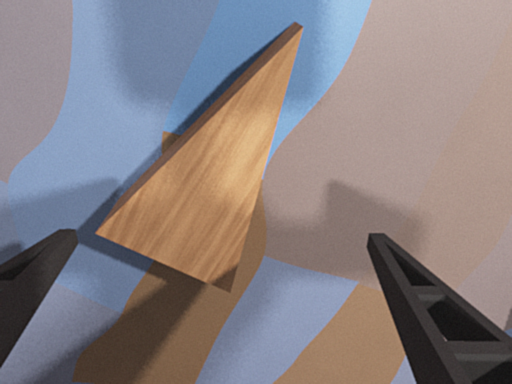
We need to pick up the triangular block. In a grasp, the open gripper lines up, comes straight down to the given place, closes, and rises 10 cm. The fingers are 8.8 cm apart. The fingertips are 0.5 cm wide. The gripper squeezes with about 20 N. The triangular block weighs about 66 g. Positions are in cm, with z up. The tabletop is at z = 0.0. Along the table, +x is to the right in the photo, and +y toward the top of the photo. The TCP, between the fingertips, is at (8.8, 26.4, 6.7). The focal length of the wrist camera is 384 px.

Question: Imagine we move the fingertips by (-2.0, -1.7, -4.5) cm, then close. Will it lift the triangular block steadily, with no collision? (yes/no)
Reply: yes

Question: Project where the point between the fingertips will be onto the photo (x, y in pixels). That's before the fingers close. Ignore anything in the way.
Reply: (185, 213)
